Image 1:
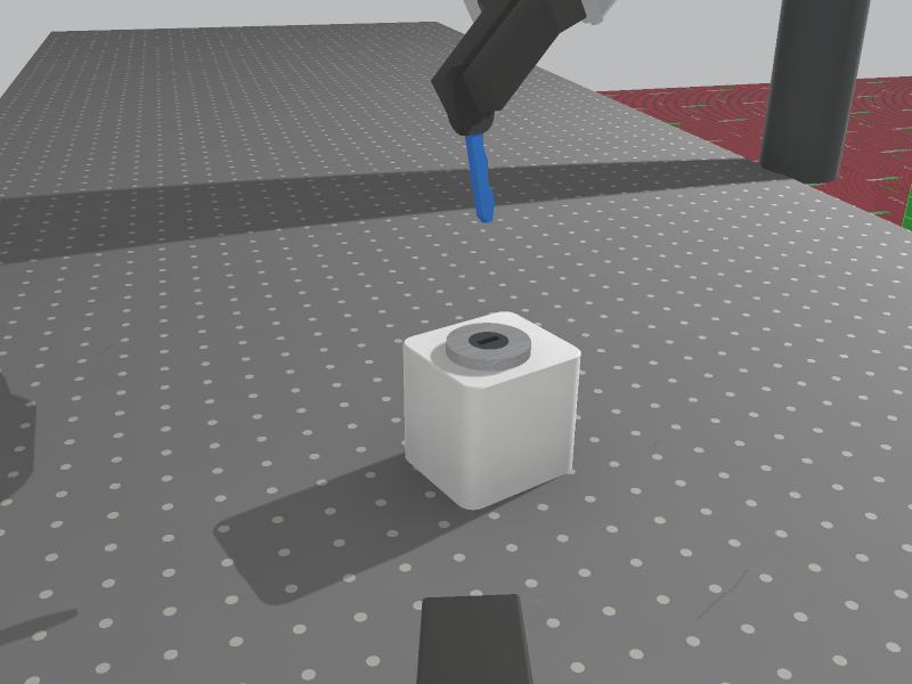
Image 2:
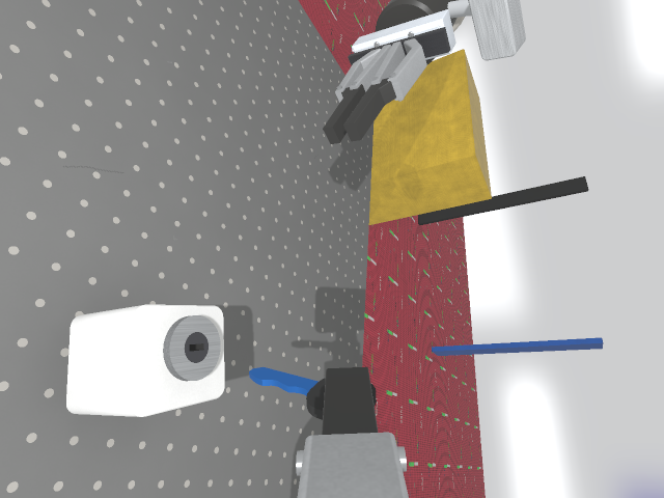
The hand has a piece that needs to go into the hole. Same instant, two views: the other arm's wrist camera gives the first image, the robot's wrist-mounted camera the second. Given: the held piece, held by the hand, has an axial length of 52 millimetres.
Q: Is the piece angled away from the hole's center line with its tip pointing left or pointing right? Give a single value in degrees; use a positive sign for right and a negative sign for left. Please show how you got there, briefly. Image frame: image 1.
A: Tip at (487,222)
50 mm back along its center line: (465,71)
If it were straight, that would be at (491,71)
The difference has a component of 25.7 px left
At about 3.1 px/mm, that's 25.7 / 3.1 = 8.3 mm
Its tail end leans asin(8.3 / 50) = 10° that way, so its tip points right
=> 10

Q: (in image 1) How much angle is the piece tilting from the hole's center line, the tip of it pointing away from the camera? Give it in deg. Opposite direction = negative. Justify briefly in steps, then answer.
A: If it were straight, the piece would be seen about 72° from end-on
It's seen about 81° from end-on
Its tail end leans 81 - 72 = 9° away from the camera, so its tip points toward the camera
=> -9

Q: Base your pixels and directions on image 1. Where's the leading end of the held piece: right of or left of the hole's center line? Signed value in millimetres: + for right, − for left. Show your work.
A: Tip at (487,222), hole at (488,340)
Gap along the axis ≈ 38.5 mm
Pushed straight in, it lands at (484,324)
Its miss has a component of 4.1 px left
Scale that way ≈ 2.83 px/mm
Offset = 4.1 / 2.83 = 1.4 mm
=> -1.4

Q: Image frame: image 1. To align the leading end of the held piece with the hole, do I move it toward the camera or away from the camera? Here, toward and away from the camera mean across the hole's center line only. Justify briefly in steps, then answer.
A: Image 1: tip at (487,222), hole at (488,340)
Image 2: tip at (251,372), hole at (196,347)
Let g be the gap along the axis, d the offset away from image 1's camera, and s the offset to the right in image 1
s ≈ -1.4 mm
In image 1 it looks 40.5 mm out along the axis: 0.9 g + 0.43 d = 40.5
In image 2 it looks 11.6 mm across the axis (down is positive): 0.81 d - 0.59 s = 11.6
Solving: g = 38.6 mm, d = 13.3 mm
=> toward

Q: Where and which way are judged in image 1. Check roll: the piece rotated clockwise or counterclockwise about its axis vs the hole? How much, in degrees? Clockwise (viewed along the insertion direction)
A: 20 degrees counterclockwise

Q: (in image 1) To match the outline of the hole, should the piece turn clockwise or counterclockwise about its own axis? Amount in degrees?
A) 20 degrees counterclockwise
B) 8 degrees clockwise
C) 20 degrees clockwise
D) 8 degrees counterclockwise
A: C

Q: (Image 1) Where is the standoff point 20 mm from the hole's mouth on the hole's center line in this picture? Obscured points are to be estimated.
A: (490,287)

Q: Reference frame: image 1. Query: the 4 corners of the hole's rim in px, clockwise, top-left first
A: (476,341), (495,336), (500,339), (481,345)

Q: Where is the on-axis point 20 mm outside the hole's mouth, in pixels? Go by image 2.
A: (228,344)

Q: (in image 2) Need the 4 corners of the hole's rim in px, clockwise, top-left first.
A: (189,344), (203,343), (204,349), (189,351)

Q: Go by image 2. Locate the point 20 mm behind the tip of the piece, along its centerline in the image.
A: (292,384)

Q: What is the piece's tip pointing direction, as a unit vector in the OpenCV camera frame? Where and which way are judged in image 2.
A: [-0.88, -0.07, 0.47]

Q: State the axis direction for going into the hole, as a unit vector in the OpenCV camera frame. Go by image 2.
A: [-0.87, 0.17, 0.47]

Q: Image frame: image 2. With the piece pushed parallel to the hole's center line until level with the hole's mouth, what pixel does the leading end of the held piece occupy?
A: (184,375)

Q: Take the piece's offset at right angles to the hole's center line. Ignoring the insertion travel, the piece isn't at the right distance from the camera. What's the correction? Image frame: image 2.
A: Move it farther from the camera.

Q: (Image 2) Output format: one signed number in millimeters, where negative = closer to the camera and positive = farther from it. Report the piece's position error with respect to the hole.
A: -6.1
